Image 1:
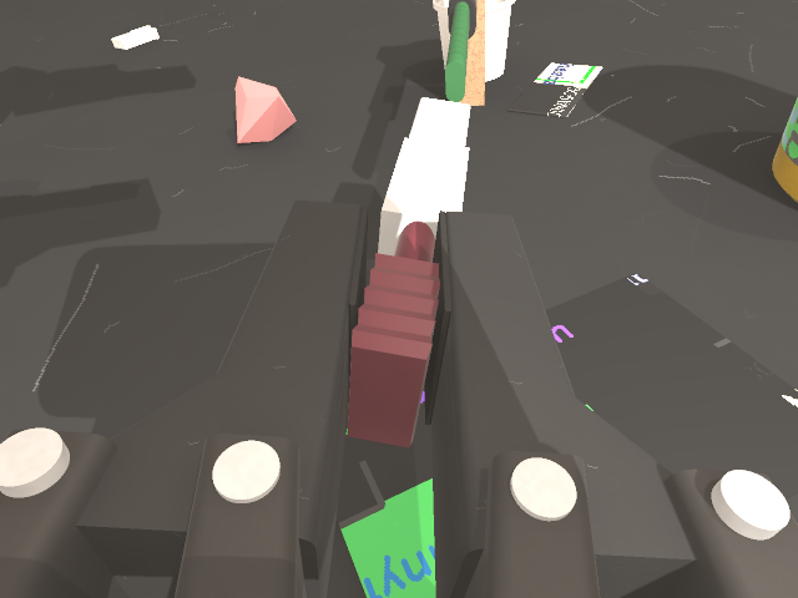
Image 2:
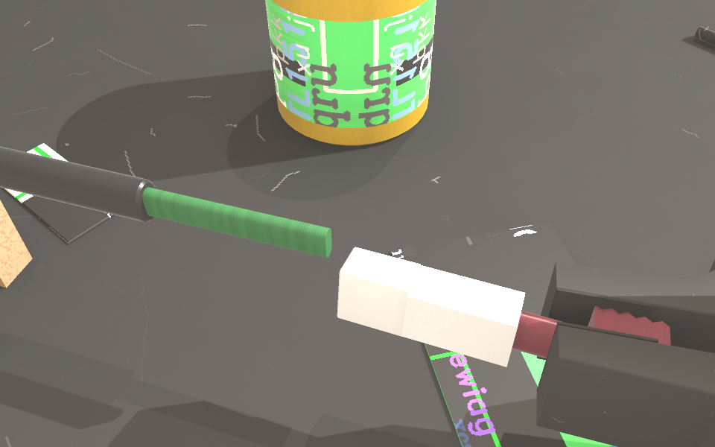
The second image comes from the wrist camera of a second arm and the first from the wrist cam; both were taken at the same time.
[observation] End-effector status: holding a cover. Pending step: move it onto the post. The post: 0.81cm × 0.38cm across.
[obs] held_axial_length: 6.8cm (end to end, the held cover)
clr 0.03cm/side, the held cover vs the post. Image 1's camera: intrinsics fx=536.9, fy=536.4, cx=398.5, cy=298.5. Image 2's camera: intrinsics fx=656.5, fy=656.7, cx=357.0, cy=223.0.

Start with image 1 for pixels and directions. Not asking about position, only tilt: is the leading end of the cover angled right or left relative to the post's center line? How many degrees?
right, 2 deg

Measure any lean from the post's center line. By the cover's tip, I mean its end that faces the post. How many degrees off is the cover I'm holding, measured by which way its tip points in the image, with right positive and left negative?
2°

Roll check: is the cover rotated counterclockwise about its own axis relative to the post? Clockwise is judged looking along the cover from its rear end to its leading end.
no

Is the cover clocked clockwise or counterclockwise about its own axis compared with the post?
clockwise

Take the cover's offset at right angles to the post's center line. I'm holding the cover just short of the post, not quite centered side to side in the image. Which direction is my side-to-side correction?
Rightward.

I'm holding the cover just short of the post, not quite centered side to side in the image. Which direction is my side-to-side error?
Leftward.

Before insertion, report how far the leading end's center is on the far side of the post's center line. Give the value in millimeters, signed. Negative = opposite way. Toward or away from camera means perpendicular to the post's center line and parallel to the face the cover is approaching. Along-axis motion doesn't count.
8.9
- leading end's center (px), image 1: (440, 134)
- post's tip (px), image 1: (455, 82)
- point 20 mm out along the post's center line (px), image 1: (450, 125)
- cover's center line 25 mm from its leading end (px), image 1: (426, 199)
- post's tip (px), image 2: (328, 243)
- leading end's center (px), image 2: (345, 282)
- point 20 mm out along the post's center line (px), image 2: (415, 263)
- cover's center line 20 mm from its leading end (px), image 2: (429, 305)
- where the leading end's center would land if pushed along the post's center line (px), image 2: (325, 277)
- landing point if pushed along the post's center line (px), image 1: (442, 124)

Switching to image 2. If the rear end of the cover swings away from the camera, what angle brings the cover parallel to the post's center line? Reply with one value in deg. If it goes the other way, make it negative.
1
